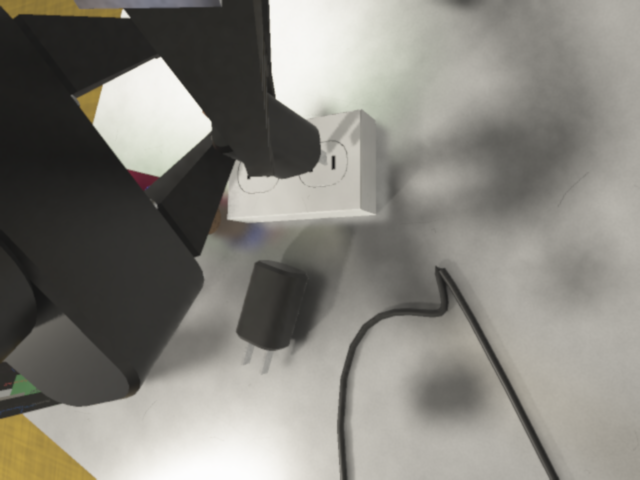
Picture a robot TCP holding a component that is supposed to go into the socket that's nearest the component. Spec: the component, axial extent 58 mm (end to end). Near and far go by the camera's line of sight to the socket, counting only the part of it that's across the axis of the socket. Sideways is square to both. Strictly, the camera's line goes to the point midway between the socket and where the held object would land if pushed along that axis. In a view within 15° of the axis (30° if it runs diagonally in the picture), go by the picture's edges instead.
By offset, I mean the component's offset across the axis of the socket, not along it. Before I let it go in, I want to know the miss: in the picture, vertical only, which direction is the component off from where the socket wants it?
Down
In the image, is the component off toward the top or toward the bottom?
Bottom
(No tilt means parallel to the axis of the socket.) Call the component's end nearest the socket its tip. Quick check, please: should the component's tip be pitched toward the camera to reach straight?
No
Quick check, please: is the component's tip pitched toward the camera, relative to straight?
Yes
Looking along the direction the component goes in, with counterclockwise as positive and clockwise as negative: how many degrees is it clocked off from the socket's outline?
7°
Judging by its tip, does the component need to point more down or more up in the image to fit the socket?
up
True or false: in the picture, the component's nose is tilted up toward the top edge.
False
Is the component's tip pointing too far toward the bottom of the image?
Yes
